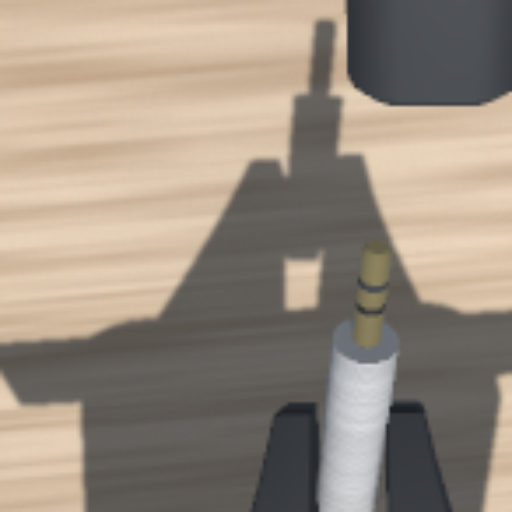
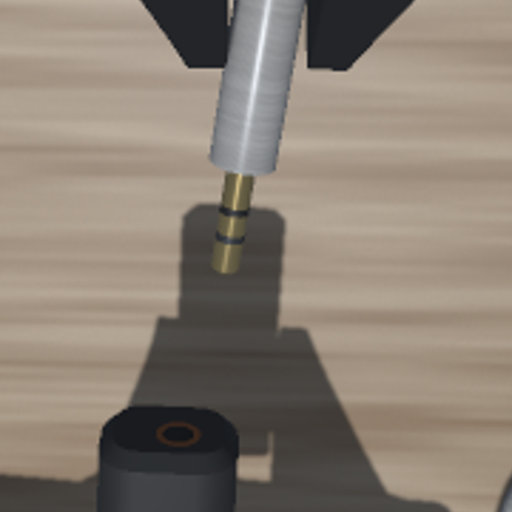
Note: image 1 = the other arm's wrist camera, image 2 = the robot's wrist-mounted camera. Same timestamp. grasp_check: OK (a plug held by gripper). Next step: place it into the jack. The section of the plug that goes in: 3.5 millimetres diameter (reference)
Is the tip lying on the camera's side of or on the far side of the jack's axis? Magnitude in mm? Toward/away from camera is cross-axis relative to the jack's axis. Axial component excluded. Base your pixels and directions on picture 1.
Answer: far side, 0.3 mm
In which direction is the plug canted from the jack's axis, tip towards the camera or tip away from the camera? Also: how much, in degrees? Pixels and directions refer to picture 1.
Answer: away, 2°
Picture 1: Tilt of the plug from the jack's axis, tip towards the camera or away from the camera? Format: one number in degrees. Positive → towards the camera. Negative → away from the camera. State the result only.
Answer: -2
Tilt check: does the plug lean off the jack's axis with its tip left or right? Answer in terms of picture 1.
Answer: right
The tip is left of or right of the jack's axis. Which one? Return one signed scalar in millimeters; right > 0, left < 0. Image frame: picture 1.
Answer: -4.7
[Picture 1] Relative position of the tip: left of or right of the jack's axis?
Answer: left
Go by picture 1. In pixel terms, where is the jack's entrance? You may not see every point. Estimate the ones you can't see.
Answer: [422, 81]
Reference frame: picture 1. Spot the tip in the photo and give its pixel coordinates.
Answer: [377, 247]
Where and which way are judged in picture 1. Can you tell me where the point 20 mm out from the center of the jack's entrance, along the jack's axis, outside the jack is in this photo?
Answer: [419, 230]
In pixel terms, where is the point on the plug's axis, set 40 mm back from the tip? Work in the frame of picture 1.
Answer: [346, 492]
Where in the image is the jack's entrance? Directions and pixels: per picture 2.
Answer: [178, 434]
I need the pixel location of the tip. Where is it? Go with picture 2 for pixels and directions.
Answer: [224, 270]
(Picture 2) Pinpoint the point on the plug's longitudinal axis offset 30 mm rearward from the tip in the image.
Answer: [264, 30]
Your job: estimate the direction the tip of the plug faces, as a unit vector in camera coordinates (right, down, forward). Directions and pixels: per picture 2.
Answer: [-0.15, 0.93, 0.34]
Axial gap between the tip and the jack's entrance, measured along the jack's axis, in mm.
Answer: 22.8 mm
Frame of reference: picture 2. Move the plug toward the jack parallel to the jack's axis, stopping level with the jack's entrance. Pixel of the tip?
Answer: [215, 434]
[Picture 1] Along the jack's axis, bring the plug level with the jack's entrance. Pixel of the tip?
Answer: [376, 79]
